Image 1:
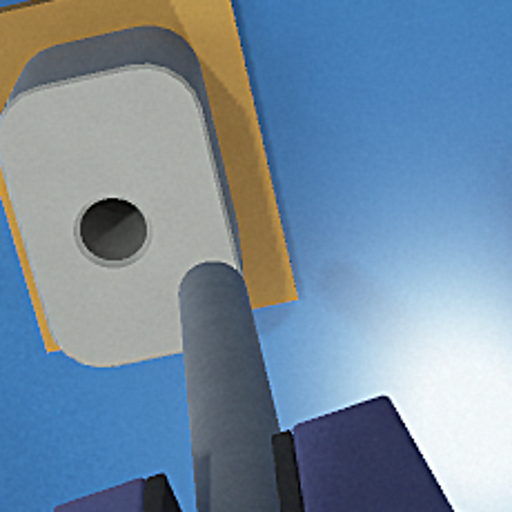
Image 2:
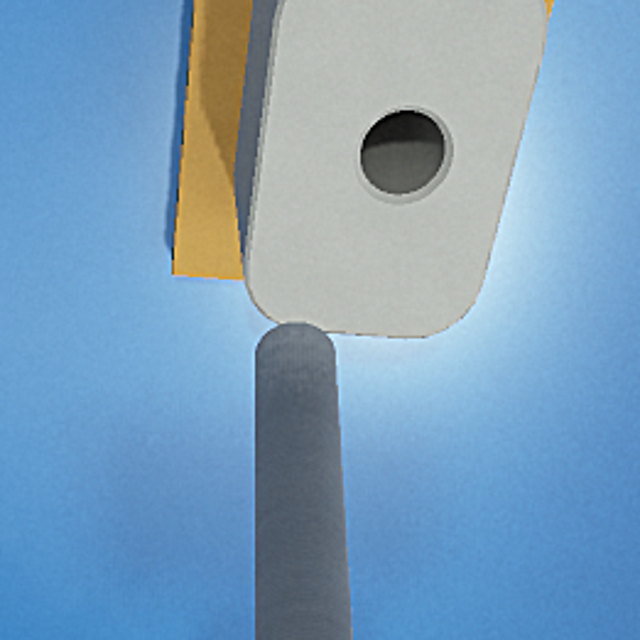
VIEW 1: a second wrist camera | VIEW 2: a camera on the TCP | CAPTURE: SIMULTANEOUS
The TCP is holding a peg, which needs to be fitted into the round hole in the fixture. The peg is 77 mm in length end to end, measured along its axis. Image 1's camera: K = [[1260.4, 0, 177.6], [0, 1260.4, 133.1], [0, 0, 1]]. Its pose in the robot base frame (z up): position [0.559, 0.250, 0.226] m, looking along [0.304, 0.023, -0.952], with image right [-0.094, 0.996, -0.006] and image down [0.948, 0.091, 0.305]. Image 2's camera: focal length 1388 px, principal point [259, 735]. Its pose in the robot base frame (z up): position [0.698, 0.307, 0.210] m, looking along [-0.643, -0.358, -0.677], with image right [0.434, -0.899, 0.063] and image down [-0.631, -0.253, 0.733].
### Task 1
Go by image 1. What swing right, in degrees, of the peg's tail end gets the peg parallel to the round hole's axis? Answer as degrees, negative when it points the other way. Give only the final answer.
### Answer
-2
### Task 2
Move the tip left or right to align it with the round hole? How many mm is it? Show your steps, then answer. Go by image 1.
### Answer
Tip at [212, 290], round hole at [113, 231]
Gap along the axis ≈ 41.0 mm
Pushed straight in, it lands at [207, 183]
Its miss has a component of 91.4 px right
Scale that way ≈ 6.13 px/mm
Offset = 91.4 / 6.13 = 14.9 mm
Answer: 14.9 mm left
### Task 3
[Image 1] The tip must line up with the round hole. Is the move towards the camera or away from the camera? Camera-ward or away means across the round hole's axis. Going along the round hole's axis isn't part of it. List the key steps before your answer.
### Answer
Image 1: tip at [212, 290], round hole at [113, 231]
Image 2: tip at [295, 351], round hole at [403, 156]
Let g be the gap along the axis, d the offset away from image 1's camera, and s the offset to the right in image 1
s ≈ 14.9 mm
In image 1 it looks 5.8 mm out along the axis: 0.38 g + 0.92 d - 0.09 s = 5.8
In image 2 it looks 14.9 mm out along the axis: 0.44 g - 0.65 d - 0.62 s = 14.9
Solving: g = 41.2 mm, d = -9.3 mm
Answer: away
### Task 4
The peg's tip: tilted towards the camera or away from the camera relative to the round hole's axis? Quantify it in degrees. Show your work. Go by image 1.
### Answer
If it were straight, the peg would be seen about 25° from end-on
It's seen about 21° from end-on
Its tail end leans 25 - 21 = 4° towards the camera, so its tip points away from the camera
Answer: 4° away
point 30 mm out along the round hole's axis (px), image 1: [101, 312]
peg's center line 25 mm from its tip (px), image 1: [224, 368]
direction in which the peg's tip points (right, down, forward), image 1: [-0.03, -0.23, 0.97]
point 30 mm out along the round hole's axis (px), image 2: [438, 274]
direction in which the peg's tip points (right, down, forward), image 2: [0.00, -0.78, 0.63]
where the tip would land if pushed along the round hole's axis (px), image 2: [269, 179]
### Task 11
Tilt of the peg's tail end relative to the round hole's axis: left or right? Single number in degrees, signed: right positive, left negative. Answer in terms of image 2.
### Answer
-4
